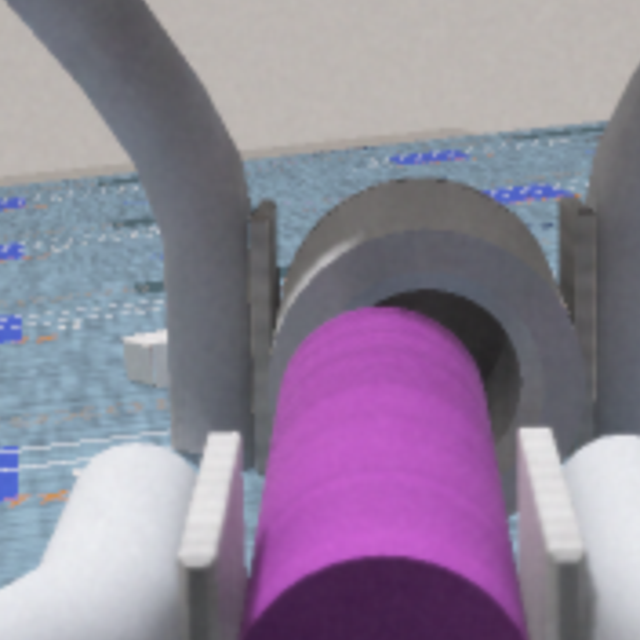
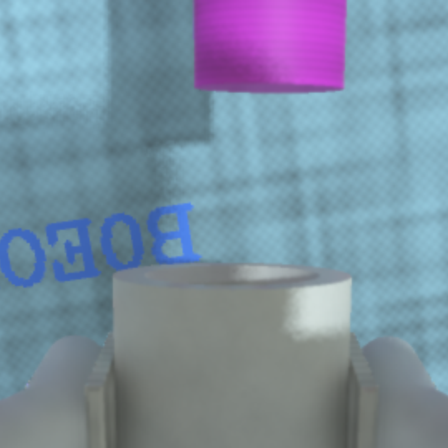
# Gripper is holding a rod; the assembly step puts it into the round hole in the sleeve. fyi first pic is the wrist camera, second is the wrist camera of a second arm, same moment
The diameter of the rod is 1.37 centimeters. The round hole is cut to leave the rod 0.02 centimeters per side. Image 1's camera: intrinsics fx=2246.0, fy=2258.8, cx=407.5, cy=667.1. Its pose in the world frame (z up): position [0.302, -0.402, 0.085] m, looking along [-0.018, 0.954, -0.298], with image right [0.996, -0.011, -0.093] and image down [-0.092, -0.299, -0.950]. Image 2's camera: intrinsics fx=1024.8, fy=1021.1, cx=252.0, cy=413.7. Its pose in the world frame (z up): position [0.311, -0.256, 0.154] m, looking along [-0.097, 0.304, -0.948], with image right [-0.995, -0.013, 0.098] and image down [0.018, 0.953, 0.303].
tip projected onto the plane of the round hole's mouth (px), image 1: (380, 350)
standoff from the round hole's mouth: 17.3 mm
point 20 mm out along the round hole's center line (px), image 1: (434, 463)
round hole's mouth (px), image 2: (232, 274)

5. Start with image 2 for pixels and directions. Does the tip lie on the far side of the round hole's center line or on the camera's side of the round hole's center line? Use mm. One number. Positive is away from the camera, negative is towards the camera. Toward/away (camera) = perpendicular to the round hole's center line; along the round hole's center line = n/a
-2.9
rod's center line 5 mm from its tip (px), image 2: (269, 30)
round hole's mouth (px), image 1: (426, 389)
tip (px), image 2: (269, 88)

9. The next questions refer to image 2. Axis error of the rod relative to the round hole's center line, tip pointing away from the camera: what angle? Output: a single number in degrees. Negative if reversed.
-0.2
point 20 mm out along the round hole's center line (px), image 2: (232, 60)
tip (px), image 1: (382, 410)
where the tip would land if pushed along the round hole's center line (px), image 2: (267, 278)

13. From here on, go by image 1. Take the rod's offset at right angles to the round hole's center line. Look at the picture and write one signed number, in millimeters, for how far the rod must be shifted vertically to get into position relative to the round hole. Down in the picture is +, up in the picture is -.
+2.9 mm
